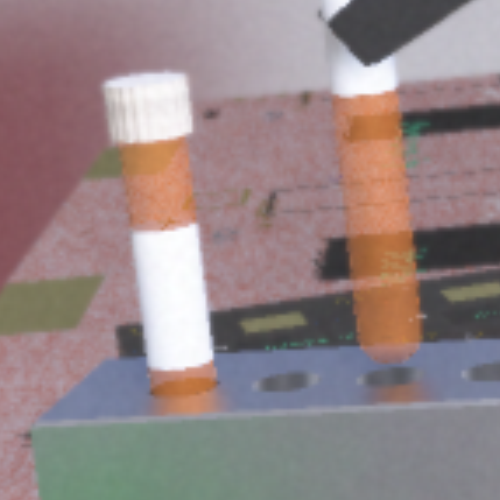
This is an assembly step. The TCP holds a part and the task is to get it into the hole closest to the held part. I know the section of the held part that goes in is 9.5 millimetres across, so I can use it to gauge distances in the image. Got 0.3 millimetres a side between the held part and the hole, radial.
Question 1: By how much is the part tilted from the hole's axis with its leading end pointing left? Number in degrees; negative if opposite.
0
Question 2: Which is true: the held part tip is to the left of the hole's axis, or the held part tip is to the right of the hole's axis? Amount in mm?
1 mm right
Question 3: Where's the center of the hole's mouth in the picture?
(391, 376)
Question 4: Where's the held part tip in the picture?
(393, 362)
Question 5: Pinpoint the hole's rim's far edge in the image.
(390, 367)
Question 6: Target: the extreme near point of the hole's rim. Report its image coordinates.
(392, 386)
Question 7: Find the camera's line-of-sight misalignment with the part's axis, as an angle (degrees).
75
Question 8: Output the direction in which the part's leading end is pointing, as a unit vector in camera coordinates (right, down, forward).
[0.08, 0.97, 0.22]
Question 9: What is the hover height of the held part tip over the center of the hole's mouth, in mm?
1
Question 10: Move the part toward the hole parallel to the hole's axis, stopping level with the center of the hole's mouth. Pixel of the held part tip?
(394, 369)
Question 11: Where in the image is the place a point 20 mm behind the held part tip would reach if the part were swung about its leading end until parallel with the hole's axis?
(379, 231)
